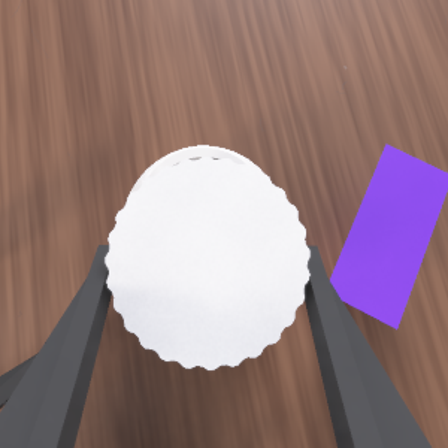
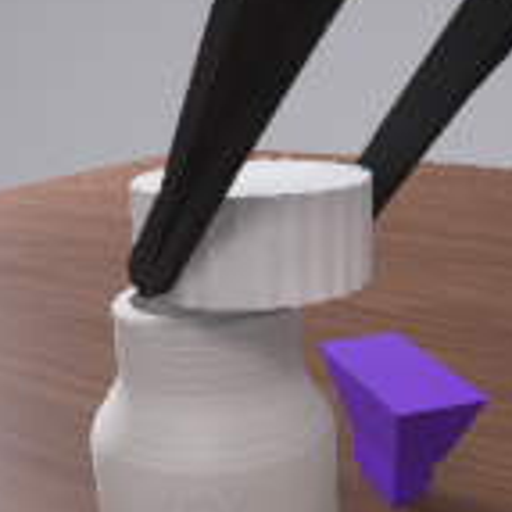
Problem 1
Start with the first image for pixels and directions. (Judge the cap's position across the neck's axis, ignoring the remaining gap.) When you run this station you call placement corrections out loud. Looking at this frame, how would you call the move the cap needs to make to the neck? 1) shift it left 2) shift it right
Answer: 1
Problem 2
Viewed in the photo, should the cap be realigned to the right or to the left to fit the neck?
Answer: Left
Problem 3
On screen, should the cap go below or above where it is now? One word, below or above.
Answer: above
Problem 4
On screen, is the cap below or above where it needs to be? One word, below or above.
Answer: below
